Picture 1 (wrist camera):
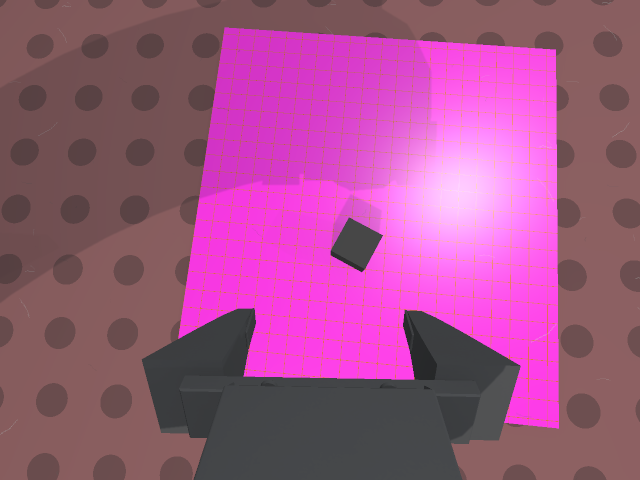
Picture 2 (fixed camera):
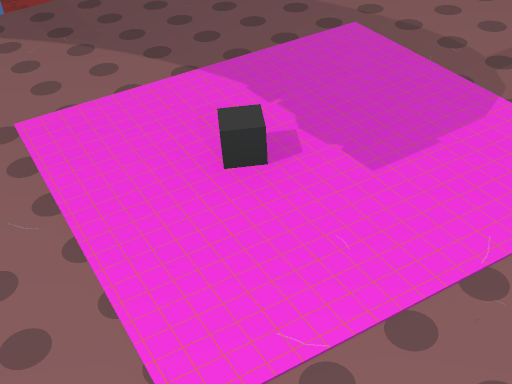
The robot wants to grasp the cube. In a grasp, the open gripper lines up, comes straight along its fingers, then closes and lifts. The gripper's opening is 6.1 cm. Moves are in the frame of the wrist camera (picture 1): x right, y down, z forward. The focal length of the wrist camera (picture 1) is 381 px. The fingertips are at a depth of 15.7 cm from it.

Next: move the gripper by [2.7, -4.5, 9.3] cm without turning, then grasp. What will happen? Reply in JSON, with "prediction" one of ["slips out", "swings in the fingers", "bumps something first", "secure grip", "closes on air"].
{"prediction": "closes on air"}
